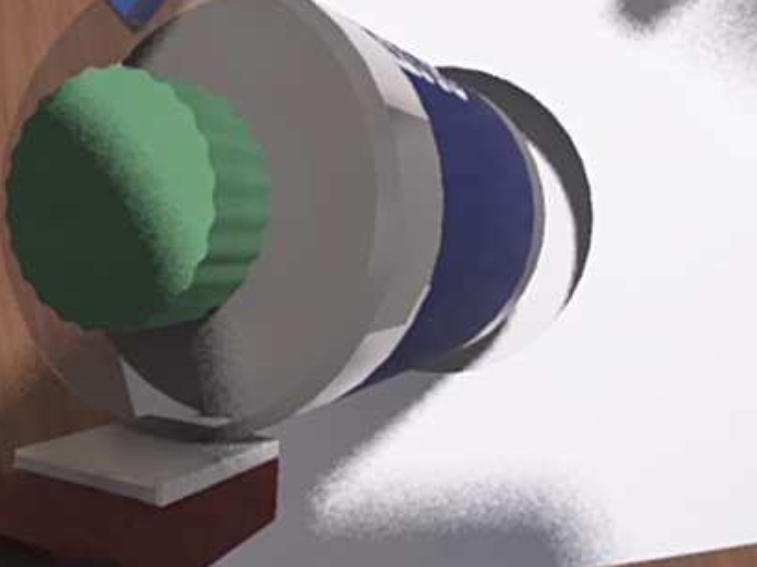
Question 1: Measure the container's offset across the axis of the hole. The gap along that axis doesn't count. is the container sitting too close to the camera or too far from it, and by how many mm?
too far from the camera, 2.5 mm
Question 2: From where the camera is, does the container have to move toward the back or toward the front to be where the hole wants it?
front
